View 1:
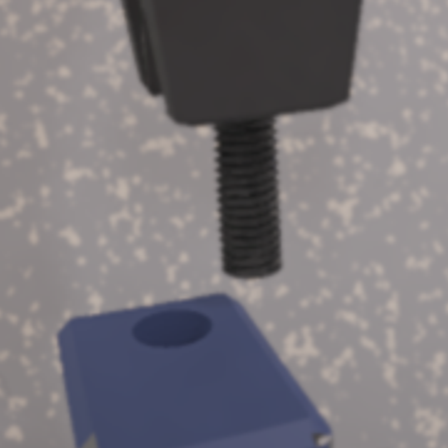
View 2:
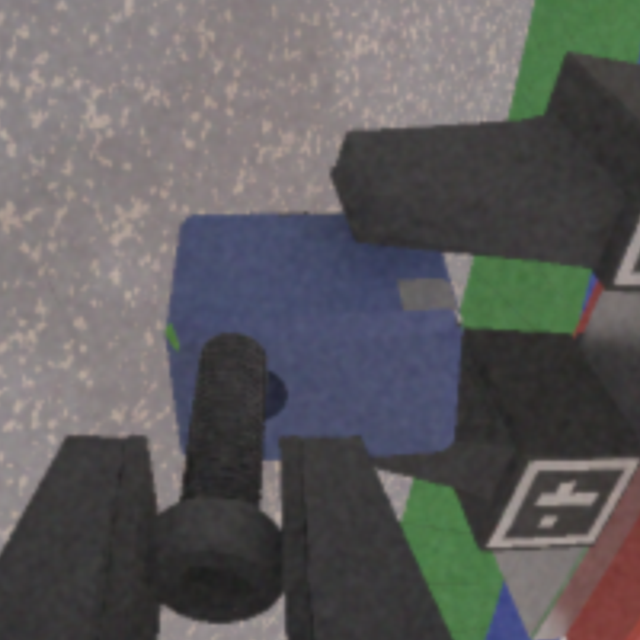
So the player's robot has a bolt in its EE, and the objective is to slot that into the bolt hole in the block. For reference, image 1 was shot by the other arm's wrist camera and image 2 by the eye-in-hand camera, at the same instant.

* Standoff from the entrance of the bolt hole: 4.2 mm
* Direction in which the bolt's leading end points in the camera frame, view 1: [0.03, 0.99, 0.13]
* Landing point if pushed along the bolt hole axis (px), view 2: [234, 327]

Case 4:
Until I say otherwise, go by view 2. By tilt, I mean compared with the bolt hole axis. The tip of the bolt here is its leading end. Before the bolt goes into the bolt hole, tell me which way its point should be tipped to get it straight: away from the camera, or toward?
Toward

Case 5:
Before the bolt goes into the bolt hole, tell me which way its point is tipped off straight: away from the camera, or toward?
Away
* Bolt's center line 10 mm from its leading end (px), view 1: [246, 166]
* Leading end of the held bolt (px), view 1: [252, 268]
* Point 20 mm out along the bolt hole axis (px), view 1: [148, 119]

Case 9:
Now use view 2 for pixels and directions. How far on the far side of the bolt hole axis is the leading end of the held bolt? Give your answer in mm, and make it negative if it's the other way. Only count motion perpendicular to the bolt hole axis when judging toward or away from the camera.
-8.3
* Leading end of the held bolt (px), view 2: [233, 357]
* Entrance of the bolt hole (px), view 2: [247, 395]
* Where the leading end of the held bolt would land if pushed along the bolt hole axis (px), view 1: [255, 308]
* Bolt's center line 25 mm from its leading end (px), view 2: [214, 575]
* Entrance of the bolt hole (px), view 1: [172, 327]

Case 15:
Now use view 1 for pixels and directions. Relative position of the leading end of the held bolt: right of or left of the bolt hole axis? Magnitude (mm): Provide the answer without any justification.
Right, 8.0 mm

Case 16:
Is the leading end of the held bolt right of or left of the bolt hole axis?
Right
